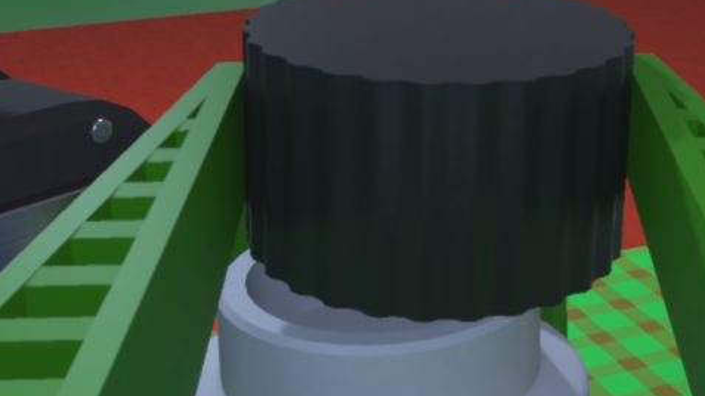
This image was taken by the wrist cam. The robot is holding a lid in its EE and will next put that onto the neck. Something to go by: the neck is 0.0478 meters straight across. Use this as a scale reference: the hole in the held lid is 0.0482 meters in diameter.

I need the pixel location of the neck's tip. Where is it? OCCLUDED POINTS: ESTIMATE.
[378, 272]
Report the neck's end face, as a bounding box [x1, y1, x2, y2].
[222, 215, 533, 345]
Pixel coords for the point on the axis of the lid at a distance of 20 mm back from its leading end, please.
[437, 97]
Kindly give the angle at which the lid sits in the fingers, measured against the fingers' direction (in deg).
95.5
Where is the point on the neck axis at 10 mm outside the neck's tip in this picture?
[376, 208]
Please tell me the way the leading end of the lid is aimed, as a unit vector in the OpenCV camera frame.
[-0.02, 0.97, 0.24]
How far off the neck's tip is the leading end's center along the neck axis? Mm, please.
8 mm
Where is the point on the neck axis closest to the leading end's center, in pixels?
[377, 223]
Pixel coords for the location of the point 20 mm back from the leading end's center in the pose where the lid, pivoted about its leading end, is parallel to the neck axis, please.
[431, 95]
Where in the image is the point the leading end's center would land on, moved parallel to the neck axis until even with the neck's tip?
[435, 277]
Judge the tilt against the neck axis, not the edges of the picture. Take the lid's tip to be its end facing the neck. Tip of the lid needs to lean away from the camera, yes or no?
No
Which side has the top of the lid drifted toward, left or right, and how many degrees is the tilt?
Right, 2.3°
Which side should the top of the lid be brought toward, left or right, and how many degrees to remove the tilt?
Left, 2.3°
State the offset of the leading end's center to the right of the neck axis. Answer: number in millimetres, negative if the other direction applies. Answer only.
8
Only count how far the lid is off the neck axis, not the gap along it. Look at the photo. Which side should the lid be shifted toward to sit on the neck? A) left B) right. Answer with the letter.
A
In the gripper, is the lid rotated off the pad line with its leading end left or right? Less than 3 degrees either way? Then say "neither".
neither
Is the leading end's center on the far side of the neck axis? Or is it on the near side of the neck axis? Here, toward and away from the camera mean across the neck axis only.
near side
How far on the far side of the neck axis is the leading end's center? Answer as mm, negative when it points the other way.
-3
